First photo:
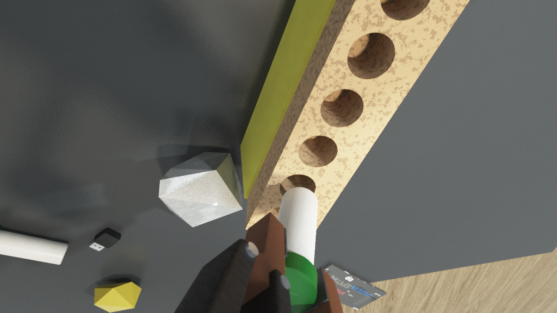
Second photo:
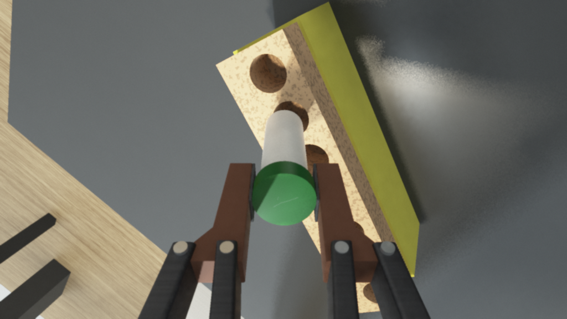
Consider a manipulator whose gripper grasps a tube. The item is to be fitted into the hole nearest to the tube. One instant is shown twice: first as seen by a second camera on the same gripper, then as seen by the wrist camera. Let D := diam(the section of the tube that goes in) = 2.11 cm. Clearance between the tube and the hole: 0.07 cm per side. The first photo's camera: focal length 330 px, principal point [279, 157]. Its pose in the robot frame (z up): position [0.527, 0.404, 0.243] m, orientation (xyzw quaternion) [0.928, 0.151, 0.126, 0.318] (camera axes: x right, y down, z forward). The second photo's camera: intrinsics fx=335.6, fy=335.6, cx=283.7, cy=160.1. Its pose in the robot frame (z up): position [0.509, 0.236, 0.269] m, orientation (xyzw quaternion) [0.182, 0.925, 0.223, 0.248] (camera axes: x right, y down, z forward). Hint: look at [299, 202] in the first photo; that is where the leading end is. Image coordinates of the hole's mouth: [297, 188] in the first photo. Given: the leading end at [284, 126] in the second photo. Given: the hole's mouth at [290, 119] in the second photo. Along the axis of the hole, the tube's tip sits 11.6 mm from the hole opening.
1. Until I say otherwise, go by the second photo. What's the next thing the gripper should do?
Swing the tube's tail end 16 deg left, pivoting on its leading end. Move the tube 0.6 mm right. Then push it straight in.
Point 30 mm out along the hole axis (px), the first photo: [301, 225]
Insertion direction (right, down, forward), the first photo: [-0.02, -0.60, 0.80]
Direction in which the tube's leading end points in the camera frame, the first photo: [0.14, -0.40, 0.90]
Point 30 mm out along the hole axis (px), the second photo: [275, 140]
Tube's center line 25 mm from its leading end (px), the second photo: [284, 147]
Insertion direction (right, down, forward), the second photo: [0.27, -0.47, 0.84]
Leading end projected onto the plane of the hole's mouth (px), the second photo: [289, 119]
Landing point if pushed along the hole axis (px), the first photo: [298, 188]
